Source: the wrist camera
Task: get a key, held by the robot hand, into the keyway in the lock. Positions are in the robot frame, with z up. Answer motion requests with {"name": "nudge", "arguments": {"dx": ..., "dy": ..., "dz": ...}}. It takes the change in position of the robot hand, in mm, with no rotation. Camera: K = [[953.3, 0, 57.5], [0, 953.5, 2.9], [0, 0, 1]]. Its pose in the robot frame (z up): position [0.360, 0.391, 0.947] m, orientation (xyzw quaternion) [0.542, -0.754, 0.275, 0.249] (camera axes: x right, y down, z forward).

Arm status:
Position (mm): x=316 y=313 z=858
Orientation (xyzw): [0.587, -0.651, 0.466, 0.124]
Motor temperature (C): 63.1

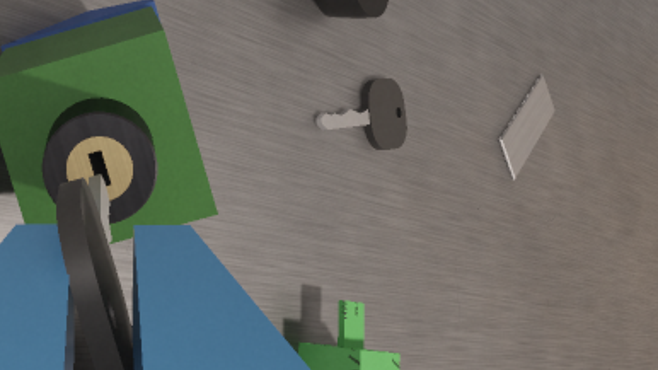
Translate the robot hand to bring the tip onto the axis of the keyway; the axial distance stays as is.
{"name": "nudge", "arguments": {"dx": 0, "dy": 0, "dz": 0}}
